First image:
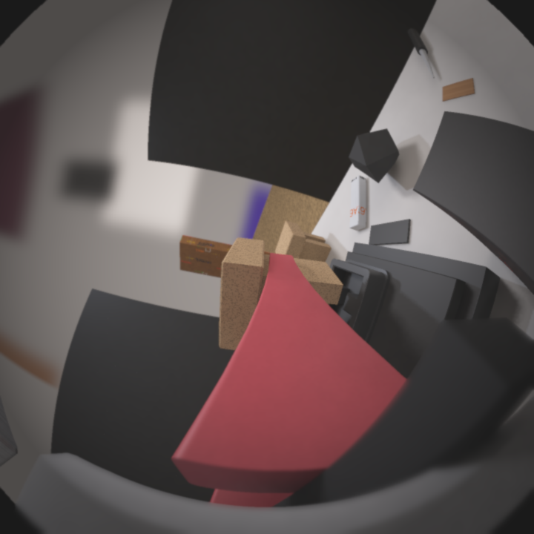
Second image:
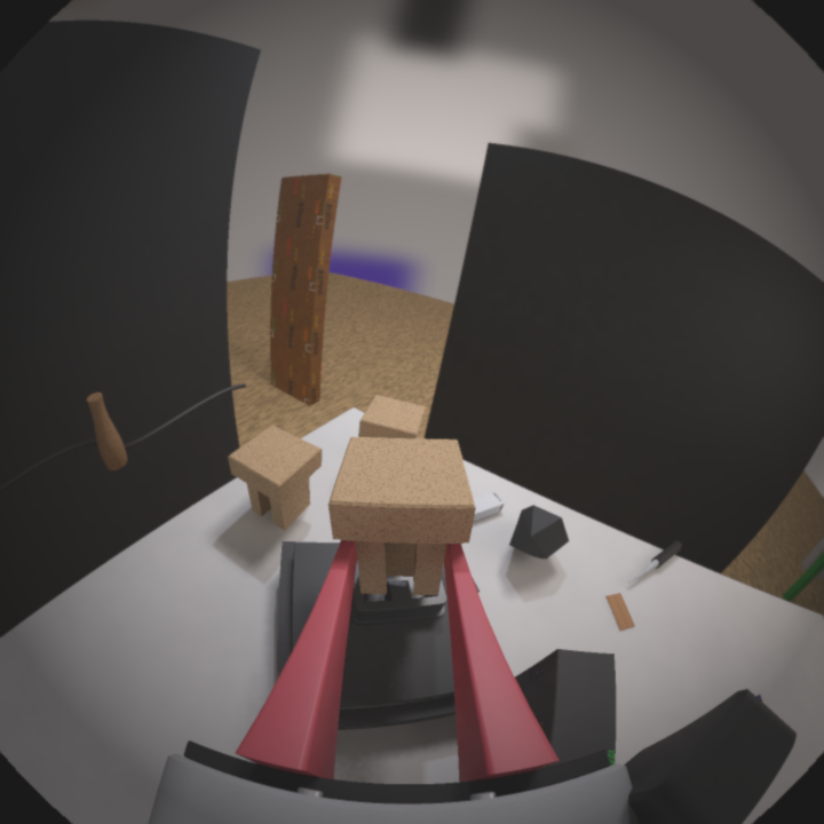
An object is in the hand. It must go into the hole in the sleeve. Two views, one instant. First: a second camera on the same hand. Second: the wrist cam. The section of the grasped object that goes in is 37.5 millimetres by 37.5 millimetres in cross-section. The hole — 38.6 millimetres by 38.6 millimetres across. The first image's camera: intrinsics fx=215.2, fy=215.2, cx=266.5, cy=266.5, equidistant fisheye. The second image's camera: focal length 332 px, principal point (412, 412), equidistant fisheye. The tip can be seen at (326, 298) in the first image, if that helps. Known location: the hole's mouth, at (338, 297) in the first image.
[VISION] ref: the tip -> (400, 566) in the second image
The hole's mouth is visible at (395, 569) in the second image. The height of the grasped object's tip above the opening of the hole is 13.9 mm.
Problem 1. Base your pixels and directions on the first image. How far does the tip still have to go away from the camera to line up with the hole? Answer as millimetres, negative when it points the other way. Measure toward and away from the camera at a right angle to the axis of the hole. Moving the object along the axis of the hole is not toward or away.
+6.6
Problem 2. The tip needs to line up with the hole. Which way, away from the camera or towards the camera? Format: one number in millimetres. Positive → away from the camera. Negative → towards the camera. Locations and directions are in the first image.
+6.6
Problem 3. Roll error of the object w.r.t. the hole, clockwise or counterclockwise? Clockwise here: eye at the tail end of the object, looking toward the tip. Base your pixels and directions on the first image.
clockwise
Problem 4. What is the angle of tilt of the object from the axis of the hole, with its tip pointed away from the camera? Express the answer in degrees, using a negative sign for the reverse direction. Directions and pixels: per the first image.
-11
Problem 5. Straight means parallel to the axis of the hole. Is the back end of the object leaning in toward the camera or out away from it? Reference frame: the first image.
away
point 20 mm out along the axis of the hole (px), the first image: (314, 293)
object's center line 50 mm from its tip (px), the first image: (248, 290)
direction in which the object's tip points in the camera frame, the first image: [0.99, 0.12, 0.04]
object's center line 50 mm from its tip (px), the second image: (402, 491)
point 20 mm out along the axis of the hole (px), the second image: (400, 549)
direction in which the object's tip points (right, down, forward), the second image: [-0.04, 0.92, 0.38]
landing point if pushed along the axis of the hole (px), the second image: (396, 579)
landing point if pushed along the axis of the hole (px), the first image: (343, 301)
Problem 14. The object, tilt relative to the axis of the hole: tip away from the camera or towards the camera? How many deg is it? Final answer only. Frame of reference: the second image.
towards, 7 degrees
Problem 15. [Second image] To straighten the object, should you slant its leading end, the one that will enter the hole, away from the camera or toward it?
away
